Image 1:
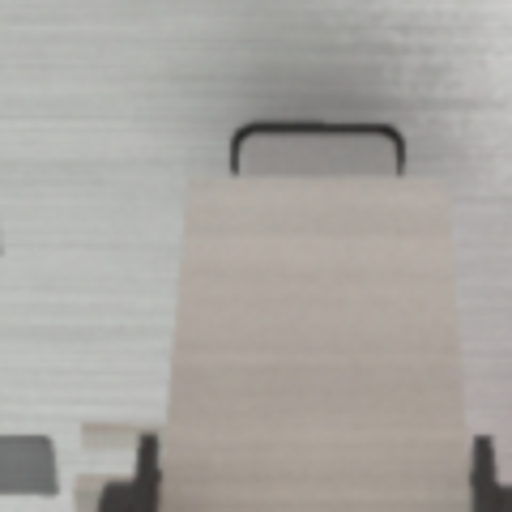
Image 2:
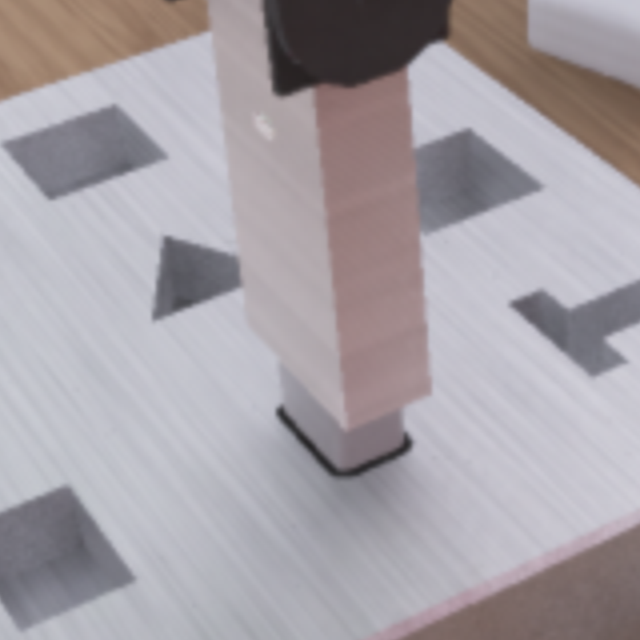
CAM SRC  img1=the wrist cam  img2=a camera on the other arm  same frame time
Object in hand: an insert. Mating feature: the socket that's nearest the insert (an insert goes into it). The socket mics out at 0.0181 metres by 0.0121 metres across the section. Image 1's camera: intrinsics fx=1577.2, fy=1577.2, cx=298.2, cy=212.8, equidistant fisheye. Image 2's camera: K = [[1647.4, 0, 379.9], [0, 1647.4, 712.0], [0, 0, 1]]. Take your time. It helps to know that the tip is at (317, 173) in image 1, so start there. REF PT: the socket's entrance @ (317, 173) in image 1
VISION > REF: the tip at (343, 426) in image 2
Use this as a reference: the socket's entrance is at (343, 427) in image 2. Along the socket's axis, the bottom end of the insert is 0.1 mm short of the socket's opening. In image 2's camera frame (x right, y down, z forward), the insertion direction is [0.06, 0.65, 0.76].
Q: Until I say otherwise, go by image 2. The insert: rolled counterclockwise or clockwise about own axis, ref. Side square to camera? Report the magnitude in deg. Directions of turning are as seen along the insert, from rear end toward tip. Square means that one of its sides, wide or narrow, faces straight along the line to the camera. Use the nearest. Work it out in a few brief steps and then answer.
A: Across its tip, its midline runs from (310, 440) to (375, 412)
Square to the camera, that would run from (306, 430) to (381, 422)
So it's rolled about 26° counterclockwise
Final answer: 26 degrees counterclockwise

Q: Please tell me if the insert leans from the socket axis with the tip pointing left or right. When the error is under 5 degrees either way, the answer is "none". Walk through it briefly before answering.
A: Tip at (343, 426)
30 mm back along its center line: (323, 219)
If it were straight, that would be at (323, 219)
The difference has a component of 0.0 px right
At about 8.8 px/mm, that's 0.0 / 8.8 = 0.0 mm
Its rear end leans asin(0.0 / 30) = 0° that way
Final answer: none
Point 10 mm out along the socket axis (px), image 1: (317, 224)
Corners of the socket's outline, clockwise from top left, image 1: (230, 122), (405, 123), (401, 222), (232, 221)
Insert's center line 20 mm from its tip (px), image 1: (317, 282)
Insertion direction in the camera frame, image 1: [0.01, -0.53, 0.85]
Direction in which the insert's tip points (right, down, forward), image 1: [0.01, -0.53, 0.85]
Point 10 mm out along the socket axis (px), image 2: (337, 363)
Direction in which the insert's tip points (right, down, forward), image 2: [0.06, 0.65, 0.76]
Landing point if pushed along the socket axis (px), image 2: (343, 427)
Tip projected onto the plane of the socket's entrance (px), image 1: (317, 173)
